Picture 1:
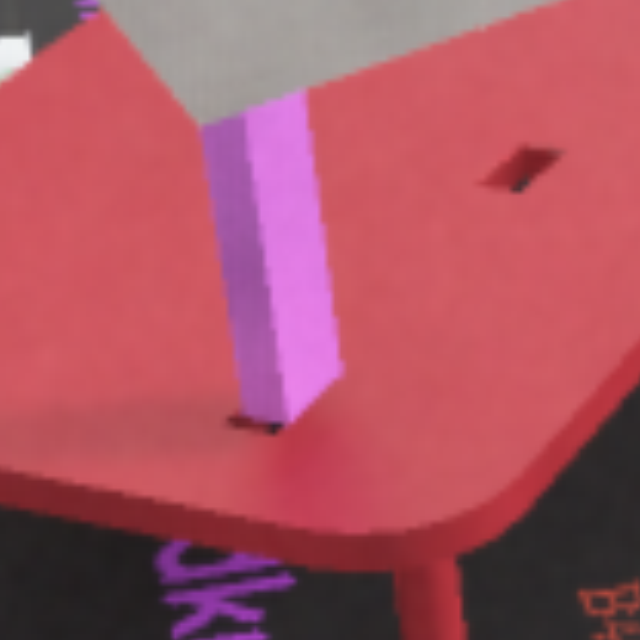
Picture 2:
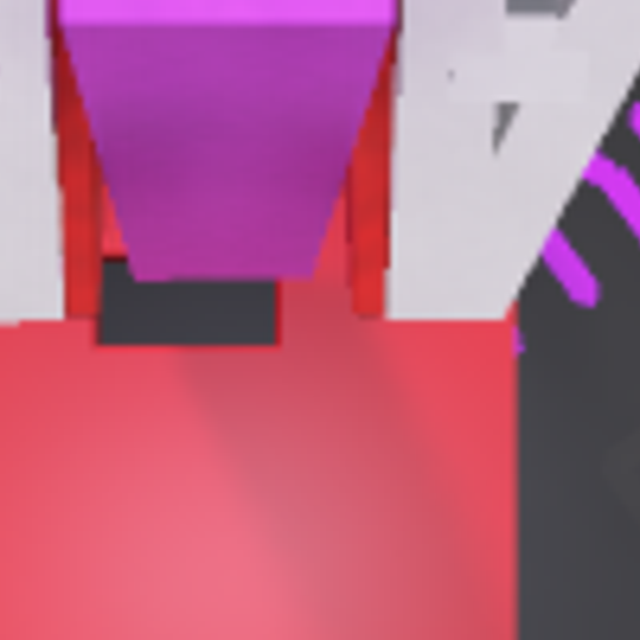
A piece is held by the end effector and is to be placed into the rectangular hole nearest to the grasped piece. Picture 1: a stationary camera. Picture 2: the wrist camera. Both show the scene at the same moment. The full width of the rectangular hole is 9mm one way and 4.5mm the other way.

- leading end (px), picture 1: (293, 394)
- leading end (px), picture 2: (222, 237)
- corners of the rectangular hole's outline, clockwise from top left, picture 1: (225, 423), (280, 371), (327, 380), (273, 432)
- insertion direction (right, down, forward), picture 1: [0.04, 0.85, 0.53]
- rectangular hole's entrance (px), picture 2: (187, 299)
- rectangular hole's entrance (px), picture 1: (277, 401)
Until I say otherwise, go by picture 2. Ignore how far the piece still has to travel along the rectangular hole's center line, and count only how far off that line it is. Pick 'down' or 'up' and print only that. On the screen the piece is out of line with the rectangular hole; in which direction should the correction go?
down
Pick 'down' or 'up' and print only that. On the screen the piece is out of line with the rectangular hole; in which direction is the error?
up
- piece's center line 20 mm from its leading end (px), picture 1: (261, 172)
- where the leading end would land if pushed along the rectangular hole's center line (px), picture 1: (296, 417)
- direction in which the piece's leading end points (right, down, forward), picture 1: [0.04, 0.84, 0.54]
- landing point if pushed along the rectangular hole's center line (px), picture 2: (222, 243)
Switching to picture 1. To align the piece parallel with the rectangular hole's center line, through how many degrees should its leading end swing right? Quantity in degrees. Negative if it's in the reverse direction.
0
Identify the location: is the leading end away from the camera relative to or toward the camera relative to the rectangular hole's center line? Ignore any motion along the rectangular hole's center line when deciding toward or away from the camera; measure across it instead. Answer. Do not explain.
toward
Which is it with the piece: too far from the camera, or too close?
Too close to the camera, 3.1 mm.
